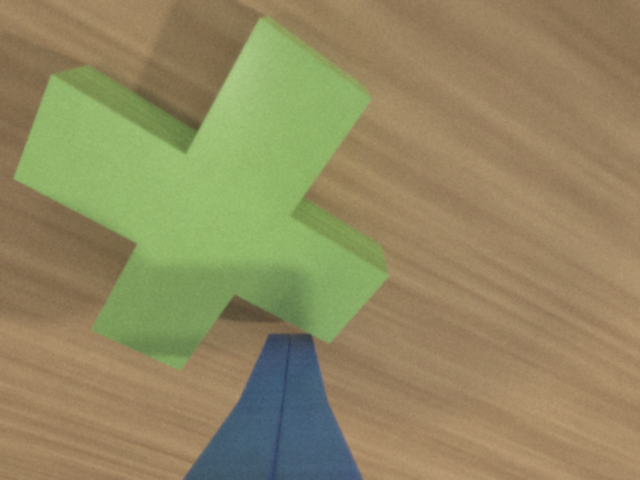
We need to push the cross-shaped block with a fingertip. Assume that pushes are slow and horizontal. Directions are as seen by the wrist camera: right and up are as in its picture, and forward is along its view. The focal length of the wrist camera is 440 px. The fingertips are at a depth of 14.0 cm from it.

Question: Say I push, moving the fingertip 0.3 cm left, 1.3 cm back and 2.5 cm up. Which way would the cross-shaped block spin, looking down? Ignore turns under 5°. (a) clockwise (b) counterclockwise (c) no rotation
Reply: b

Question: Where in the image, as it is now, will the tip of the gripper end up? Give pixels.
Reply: (276, 262)
